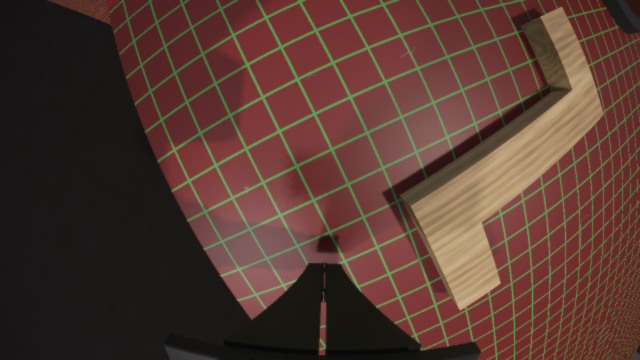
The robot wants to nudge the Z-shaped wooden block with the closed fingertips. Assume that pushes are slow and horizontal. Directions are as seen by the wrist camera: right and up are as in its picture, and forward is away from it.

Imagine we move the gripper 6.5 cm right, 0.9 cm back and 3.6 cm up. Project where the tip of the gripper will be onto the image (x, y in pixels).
[454, 196]

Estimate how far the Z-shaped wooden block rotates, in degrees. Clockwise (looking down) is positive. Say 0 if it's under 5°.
0

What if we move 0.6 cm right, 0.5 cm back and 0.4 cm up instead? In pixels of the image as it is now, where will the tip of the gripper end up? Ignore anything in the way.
[337, 261]
